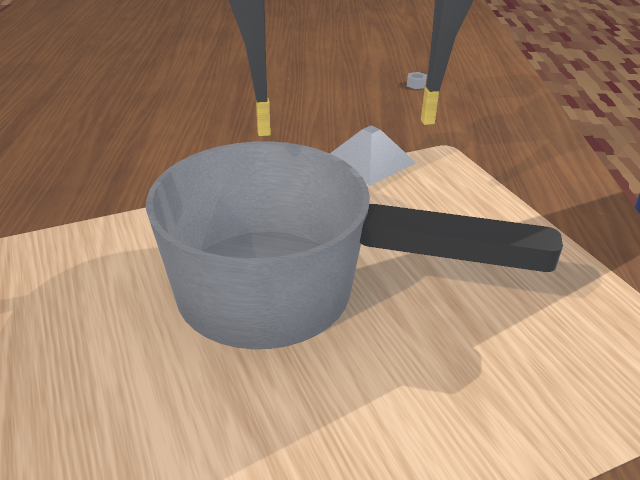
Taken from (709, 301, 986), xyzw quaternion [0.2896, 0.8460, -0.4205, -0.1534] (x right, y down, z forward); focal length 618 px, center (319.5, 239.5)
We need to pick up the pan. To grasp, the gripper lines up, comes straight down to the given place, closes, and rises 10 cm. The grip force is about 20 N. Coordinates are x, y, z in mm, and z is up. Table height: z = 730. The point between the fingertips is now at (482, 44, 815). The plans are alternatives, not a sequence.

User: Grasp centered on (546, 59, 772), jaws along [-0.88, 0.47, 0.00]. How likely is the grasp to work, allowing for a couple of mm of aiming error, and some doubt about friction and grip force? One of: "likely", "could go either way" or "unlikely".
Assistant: unlikely

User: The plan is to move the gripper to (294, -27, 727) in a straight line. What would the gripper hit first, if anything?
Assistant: The solid steel pyramid

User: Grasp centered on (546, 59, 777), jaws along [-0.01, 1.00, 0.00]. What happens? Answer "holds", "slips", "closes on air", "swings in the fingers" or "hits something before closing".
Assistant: hits something before closing

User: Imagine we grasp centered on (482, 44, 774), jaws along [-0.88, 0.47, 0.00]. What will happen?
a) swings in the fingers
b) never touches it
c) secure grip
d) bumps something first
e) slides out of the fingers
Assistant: a

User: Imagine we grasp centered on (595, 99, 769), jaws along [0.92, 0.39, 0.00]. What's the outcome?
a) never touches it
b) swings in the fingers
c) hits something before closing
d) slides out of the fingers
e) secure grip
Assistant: b

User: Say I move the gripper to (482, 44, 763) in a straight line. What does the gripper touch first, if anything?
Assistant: Nothing

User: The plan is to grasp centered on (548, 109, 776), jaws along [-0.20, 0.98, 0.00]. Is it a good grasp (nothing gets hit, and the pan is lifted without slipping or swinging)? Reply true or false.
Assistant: true

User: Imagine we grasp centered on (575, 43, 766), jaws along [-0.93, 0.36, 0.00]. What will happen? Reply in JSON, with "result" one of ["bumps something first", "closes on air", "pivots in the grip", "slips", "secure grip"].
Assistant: {"result": "secure grip"}

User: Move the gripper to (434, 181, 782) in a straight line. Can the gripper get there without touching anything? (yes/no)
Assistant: no

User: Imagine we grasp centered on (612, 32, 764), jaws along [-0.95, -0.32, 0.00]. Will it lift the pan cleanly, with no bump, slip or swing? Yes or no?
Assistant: No
